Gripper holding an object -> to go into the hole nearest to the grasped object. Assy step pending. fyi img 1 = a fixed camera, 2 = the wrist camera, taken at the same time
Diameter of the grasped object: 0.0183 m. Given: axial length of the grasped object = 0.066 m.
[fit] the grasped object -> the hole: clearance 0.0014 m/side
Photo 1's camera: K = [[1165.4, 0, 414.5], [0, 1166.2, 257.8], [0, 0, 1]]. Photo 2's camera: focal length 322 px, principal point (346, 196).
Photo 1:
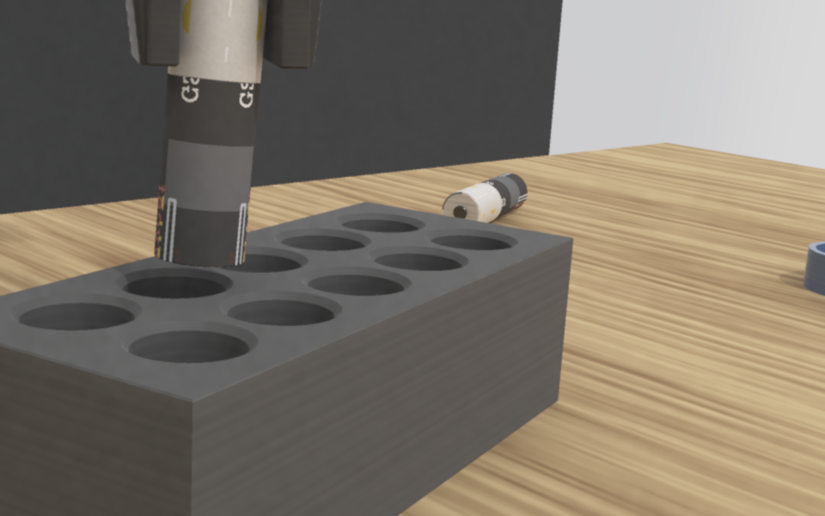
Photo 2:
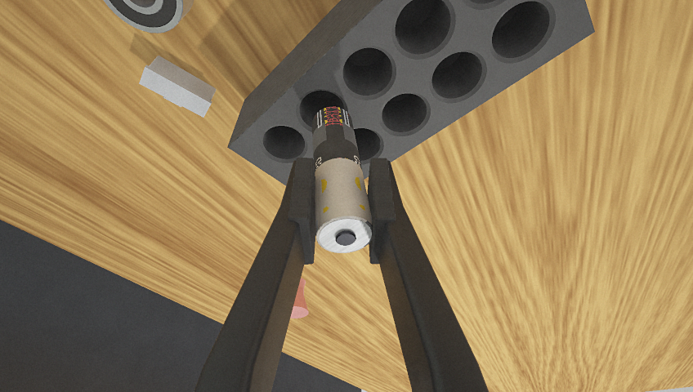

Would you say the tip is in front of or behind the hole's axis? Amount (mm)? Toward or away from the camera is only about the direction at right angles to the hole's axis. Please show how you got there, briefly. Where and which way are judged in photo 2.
Photo 2: tip at (332, 124), hole at (322, 113)
Photo 1: tip at (199, 259), hole at (174, 282)
Let g be the gap along the axis, d the offset away from photo 2's camera, and s the offset to the right in photo 2
s ≈ 4.8 mm
In photo 2 it looks 4.7 mm out along the axis: 0.54 g + 0.84 d - 0.02 s = 4.7
In photo 1 it looks 4.9 mm out along the axis: 0.96 g - 0.27 d + 0.01 s = 4.9
Solving: g = 5.6 mm, d = 2.1 mm
Answer: behind, 2.1 mm
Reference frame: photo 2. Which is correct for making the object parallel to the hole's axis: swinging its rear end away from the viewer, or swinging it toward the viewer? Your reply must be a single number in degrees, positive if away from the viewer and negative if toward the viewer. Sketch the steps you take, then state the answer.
Tip at (332, 124)
50 mm back along its center line: (341, 202)
If it were straight, that would be at (331, 207)
The difference has a component of 5.2 px toward the viewer
At about 1.9 px/mm, that's 5.2 / 1.9 = 2.7 mm
Its rear end leans asin(2.7 / 50) = 3° that way, so its tip points away from the viewer
Answer: 3
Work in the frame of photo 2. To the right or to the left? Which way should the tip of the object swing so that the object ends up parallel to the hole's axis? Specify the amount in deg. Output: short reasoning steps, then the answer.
Tip at (332, 124)
50 mm back along its center line: (341, 202)
If it were straight, that would be at (331, 207)
The difference has a component of 9.9 px to the right
At about 2.88 px/mm, that's 9.9 / 2.88 = 3.4 mm
Its rear end leans asin(3.4 / 50) = 4° that way, so its tip points to the left
Answer: right, 4°
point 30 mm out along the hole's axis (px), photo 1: (176, 138)
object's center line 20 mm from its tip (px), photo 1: (207, 162)
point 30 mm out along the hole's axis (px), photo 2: (320, 155)
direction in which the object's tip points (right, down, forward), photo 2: [-0.10, -0.70, 0.71]
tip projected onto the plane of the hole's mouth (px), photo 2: (332, 117)
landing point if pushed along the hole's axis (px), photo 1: (198, 285)
